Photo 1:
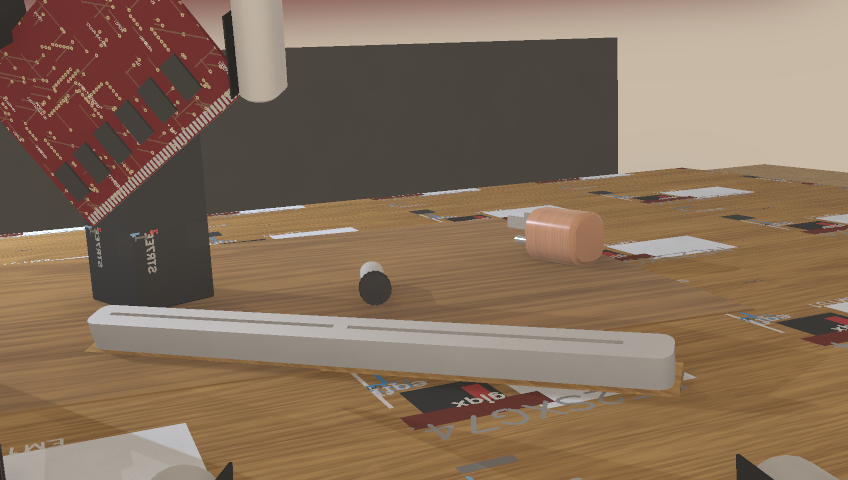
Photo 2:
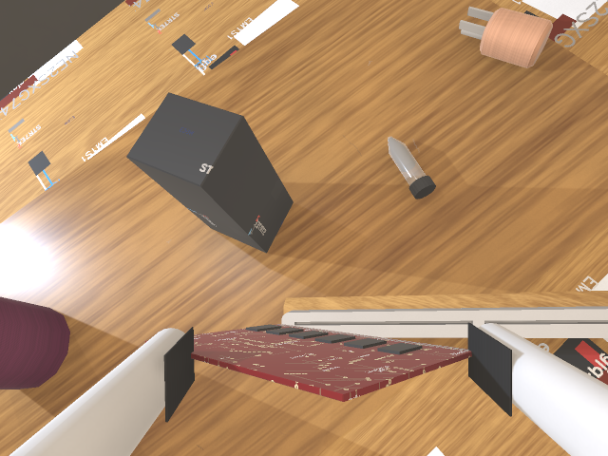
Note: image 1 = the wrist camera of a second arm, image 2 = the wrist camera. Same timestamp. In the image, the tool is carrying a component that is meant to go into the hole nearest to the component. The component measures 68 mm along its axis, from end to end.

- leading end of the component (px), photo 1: [165, 162]
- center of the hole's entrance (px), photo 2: [379, 323]
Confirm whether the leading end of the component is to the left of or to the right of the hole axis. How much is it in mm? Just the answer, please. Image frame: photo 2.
left, 6.2 mm
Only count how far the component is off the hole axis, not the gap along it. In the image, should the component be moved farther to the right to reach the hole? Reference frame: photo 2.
Yes
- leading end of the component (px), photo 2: [358, 336]
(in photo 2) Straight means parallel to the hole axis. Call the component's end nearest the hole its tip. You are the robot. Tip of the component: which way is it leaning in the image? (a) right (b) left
a
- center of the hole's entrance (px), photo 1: [216, 319]
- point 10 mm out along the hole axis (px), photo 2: [379, 325]
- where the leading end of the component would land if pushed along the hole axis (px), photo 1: [207, 313]
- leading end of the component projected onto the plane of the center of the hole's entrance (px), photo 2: [368, 316]
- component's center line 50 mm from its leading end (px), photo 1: [69, 47]
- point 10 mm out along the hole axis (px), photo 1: [210, 296]
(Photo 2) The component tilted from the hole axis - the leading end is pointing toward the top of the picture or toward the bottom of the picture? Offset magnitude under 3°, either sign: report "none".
none
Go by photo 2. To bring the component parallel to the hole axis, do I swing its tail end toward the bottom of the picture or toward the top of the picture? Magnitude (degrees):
down, 1°
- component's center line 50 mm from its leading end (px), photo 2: [263, 354]
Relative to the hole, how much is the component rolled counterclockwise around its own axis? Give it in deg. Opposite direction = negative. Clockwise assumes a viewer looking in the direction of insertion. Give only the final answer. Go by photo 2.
-1
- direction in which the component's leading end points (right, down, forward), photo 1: [0.61, 0.77, 0.16]
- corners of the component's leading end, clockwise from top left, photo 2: [283, 324], [468, 349], [469, 354], [283, 327]
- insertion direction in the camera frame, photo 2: [0.22, 0.08, 0.97]
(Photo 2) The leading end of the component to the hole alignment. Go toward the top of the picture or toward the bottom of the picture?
down
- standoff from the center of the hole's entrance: 61.9 mm
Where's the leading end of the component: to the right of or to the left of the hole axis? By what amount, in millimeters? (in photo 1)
left, 2.5 mm
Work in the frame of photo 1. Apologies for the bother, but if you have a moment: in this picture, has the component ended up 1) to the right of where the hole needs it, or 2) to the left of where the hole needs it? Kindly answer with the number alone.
2
